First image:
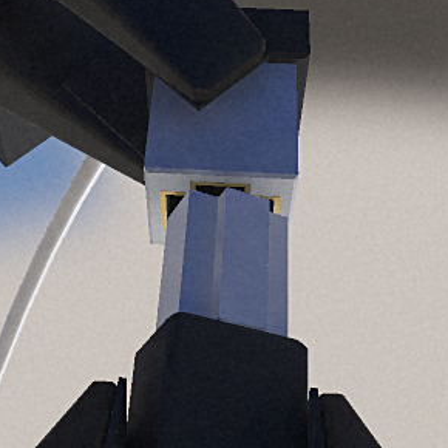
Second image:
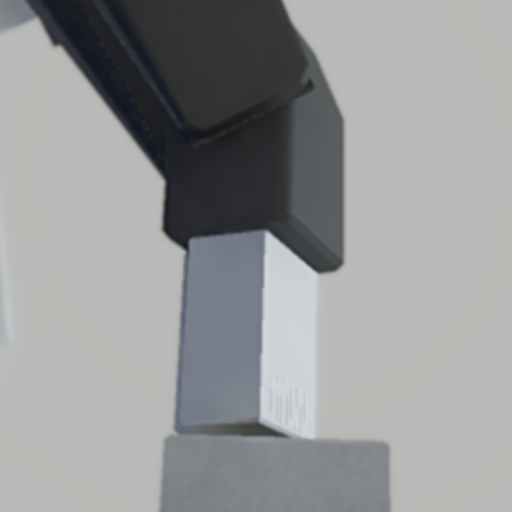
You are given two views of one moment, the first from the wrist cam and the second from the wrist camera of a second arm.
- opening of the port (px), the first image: (219, 213)
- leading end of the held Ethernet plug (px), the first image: (227, 216)
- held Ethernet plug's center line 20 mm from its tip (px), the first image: (217, 396)
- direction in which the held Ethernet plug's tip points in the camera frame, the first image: [0.06, -0.76, 0.65]
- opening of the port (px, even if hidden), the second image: (276, 455)
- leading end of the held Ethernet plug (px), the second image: (250, 436)
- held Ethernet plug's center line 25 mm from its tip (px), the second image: (259, 145)
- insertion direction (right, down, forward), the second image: [-0.03, 0.92, -0.40]
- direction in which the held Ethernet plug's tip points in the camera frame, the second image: [-0.03, 0.92, -0.39]
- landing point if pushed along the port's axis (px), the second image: (249, 456)
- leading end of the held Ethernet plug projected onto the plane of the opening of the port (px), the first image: (227, 204)
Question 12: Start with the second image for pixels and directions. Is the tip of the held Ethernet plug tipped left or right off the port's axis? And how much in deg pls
0°
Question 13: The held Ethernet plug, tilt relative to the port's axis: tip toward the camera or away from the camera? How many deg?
away, 1°
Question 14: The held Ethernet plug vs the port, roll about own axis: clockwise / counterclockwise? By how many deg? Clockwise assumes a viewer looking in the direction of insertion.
clockwise, 22°
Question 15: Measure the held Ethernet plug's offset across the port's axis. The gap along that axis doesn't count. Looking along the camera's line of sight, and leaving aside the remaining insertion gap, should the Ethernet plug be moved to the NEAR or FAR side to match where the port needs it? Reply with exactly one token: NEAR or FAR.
NEAR
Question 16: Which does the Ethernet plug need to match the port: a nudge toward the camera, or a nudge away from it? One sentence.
It needs a nudge toward the camera.
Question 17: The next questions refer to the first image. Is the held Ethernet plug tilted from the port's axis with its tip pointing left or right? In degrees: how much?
right, 1°
